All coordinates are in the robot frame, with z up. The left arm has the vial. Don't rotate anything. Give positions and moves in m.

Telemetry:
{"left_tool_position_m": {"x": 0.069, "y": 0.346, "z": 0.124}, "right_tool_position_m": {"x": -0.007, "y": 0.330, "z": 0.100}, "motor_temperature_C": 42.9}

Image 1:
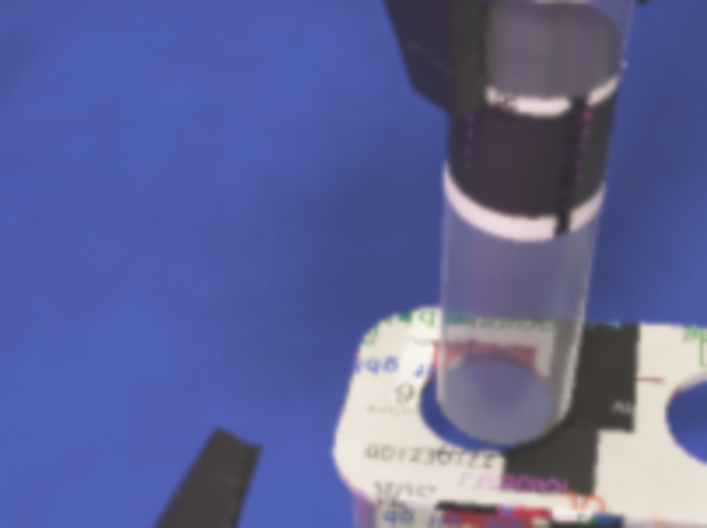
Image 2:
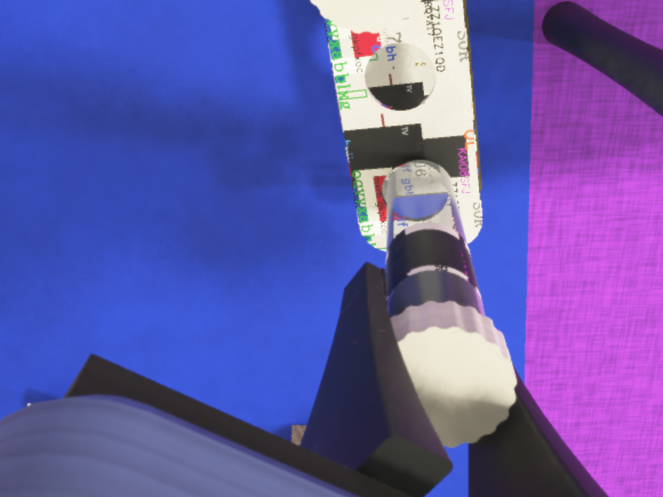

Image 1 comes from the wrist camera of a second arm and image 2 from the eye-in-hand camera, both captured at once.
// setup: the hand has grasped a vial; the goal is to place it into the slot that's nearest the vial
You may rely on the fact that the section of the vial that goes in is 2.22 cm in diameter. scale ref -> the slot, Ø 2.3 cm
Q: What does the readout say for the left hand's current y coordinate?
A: 0.346

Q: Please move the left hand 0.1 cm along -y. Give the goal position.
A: {"x": 0.069, "y": 0.345, "z": 0.124}
